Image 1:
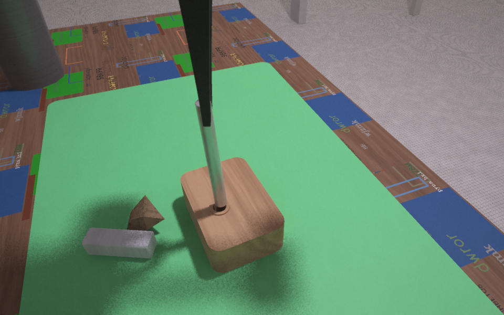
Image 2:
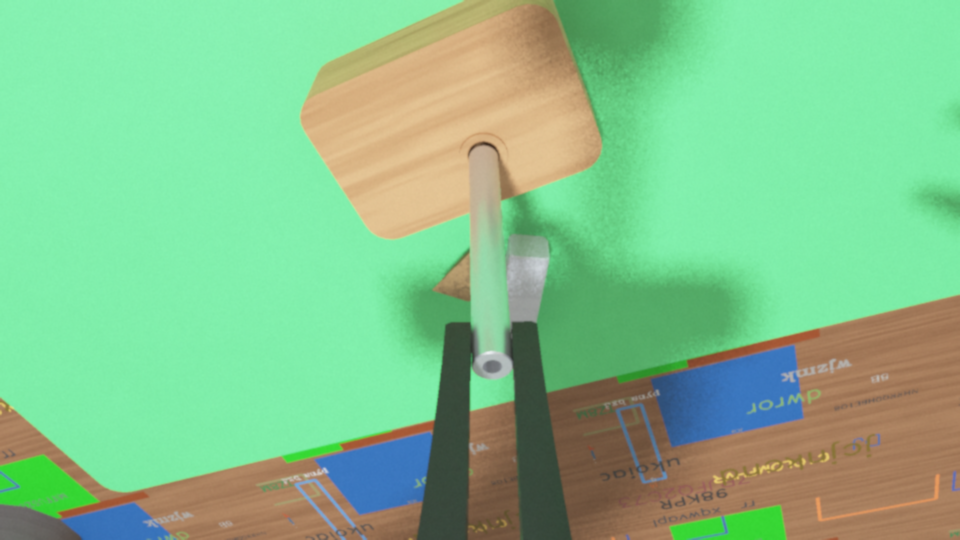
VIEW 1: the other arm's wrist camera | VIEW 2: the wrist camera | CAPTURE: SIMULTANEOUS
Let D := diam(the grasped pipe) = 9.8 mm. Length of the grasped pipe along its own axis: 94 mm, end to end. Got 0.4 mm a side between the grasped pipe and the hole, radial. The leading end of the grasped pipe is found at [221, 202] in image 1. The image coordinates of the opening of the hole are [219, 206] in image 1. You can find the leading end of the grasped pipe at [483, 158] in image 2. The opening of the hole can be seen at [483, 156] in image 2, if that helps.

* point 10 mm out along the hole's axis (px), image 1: [218, 197]
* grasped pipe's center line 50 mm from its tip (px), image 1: [212, 155]
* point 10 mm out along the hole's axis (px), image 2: [483, 170]
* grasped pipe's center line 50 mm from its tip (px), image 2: [487, 251]
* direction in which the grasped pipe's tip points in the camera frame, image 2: [-0.02, -0.65, 0.76]
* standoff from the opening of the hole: 4.6 mm
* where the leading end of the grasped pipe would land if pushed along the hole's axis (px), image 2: [483, 151]
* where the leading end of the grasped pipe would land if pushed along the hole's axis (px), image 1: [221, 206]
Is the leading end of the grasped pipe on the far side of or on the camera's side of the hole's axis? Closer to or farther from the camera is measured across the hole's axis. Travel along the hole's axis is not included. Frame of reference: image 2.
camera's side
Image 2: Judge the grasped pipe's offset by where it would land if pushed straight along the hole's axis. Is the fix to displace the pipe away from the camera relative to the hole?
Yes
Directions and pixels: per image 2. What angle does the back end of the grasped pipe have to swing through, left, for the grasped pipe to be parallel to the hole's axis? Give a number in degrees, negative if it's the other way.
1
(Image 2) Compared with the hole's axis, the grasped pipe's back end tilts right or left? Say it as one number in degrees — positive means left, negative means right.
-1
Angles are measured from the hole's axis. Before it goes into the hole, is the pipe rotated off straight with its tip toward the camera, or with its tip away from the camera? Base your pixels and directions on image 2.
It's rotated with its tip toward the camera.
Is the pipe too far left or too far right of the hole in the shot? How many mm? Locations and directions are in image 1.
Right, 1.6 mm
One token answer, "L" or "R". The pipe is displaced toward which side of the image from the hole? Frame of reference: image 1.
R
